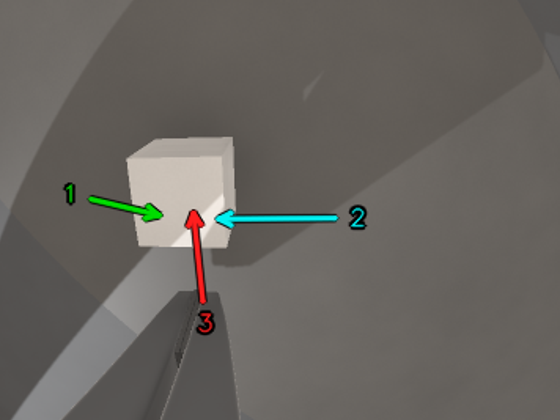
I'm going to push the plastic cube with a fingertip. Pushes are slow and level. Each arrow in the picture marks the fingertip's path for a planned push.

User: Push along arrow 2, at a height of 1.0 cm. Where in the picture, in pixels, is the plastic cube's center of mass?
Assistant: (187, 188)

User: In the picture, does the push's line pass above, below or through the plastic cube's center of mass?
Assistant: Below it

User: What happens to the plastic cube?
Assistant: It slides, and turns clockwise by about 35° (seen from above).
